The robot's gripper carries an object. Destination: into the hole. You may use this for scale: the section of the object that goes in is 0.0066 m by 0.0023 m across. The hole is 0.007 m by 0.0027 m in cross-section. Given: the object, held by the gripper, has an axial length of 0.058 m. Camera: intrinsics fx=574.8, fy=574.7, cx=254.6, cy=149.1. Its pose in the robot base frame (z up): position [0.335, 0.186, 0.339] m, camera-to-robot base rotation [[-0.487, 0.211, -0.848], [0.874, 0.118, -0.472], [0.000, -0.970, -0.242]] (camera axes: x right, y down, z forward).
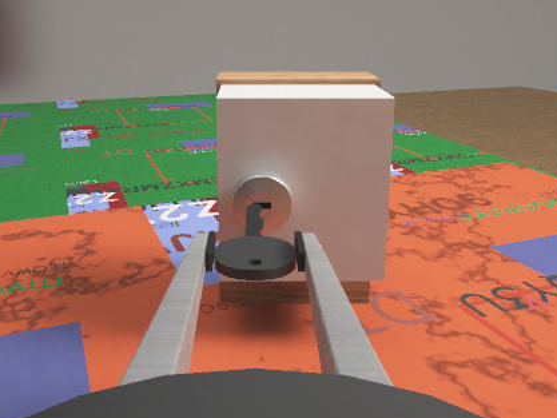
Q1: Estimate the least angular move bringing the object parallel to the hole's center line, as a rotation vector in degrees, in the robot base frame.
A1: [0, 0, 0]

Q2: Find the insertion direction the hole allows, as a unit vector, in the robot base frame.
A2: [-0.87, -0.49, 0.00]

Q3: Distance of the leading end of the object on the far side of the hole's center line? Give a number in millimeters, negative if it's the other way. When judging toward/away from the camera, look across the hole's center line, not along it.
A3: -1.9

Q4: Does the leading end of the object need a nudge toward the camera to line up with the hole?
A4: no

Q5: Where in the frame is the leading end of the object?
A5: (255, 206)

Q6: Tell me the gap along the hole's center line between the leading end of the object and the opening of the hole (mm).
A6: 6.0 mm

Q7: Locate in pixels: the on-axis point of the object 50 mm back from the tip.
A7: (255, 263)

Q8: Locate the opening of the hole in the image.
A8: (262, 205)

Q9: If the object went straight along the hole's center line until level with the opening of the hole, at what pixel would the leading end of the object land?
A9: (255, 201)

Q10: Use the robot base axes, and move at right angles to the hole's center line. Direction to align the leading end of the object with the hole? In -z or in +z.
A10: -z

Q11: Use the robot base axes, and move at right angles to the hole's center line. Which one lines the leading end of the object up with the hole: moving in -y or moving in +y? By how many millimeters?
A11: +y, 2.4 mm

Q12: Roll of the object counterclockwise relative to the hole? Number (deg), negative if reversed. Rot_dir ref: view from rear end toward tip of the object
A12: 0

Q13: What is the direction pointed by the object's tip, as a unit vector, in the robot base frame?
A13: [-0.87, -0.49, 0.00]

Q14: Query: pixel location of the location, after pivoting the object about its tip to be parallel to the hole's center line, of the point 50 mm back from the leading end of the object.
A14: (255, 263)
